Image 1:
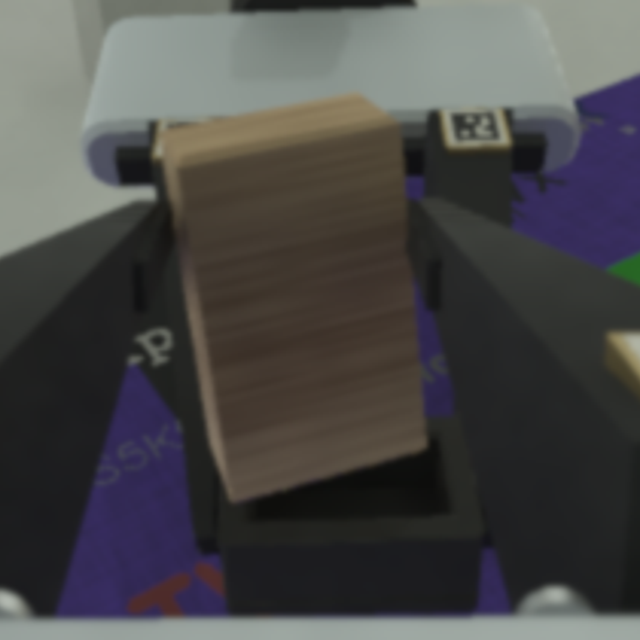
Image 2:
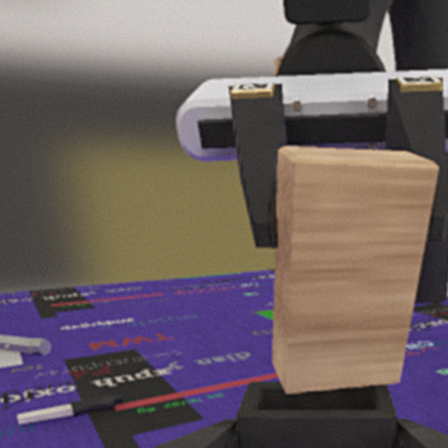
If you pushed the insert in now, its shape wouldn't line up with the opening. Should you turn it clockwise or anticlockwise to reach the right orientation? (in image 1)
Turn it clockwise.
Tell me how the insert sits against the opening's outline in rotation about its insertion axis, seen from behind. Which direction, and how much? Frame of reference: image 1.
Counterclockwise, 17.0 degrees
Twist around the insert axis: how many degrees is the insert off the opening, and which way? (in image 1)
17.0°, counterclockwise
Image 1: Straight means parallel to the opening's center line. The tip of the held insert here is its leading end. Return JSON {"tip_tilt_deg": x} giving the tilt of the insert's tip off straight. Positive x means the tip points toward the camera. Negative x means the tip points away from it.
{"tip_tilt_deg": 10.9}
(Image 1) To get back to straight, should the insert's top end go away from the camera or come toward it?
Toward
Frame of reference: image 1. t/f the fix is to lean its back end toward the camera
true
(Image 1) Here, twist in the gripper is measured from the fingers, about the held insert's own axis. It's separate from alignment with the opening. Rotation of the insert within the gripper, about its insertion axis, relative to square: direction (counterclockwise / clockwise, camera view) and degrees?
counterclockwise, 16.1°
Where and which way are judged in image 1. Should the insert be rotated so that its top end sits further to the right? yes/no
yes
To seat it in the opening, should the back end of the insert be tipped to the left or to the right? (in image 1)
right
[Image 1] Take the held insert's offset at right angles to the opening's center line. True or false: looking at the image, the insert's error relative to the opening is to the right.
False
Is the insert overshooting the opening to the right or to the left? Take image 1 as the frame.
left
